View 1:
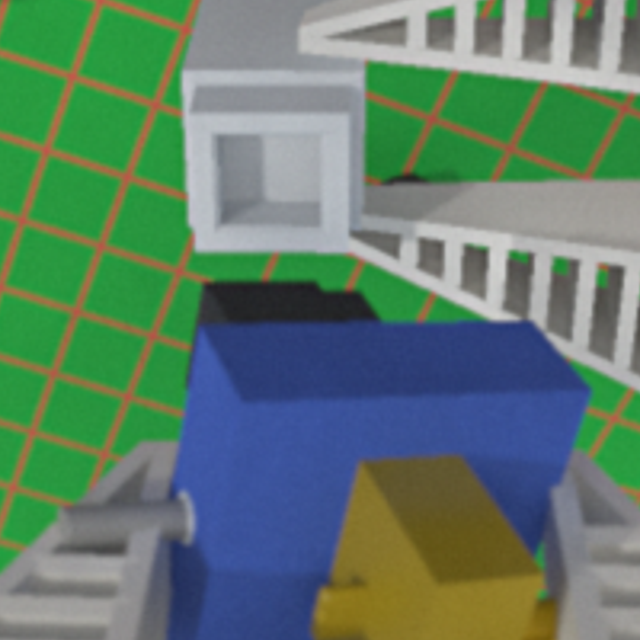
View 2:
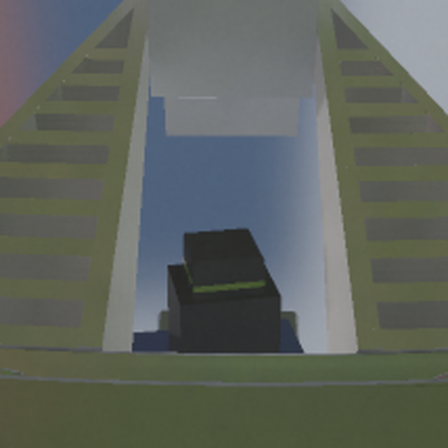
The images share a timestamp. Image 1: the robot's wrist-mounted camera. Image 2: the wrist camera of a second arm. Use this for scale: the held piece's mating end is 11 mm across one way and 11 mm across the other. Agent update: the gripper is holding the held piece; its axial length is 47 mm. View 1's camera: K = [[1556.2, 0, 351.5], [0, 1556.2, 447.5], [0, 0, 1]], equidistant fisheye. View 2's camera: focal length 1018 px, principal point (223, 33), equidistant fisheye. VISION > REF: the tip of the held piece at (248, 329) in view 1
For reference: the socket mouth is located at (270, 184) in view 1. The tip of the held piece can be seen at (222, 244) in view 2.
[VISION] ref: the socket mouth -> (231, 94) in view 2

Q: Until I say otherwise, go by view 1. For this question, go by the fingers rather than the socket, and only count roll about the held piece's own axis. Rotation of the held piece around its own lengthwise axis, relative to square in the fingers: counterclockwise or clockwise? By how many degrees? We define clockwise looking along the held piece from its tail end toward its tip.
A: 12° clockwise
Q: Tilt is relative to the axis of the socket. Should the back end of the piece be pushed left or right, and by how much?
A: Left, 22°
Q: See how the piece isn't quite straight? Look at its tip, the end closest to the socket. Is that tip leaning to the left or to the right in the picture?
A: Left
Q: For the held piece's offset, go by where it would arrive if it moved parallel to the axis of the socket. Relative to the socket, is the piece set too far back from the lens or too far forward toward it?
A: Too far forward toward the lens, 1 mm.
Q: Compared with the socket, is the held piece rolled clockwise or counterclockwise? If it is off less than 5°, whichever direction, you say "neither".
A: Clockwise
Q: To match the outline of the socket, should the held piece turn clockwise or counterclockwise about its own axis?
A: Counterclockwise
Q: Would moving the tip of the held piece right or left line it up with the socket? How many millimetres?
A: 0 mm
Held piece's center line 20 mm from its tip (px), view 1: (323, 455)
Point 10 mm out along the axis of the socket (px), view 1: (264, 229)
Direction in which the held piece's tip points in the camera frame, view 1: [-0.36, -0.58, 0.73]
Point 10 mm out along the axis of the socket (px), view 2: (231, 147)
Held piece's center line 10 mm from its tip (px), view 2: (222, 299)
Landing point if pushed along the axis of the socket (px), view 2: (222, 93)
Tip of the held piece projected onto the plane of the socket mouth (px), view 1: (268, 173)
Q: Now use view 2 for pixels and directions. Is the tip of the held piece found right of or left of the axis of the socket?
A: Left
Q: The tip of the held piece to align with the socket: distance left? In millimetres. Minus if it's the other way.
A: -1
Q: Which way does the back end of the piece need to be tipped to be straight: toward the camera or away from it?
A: The back end needs to be tipped away from the camera.
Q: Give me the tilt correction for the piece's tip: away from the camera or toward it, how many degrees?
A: Toward the camera, 22°
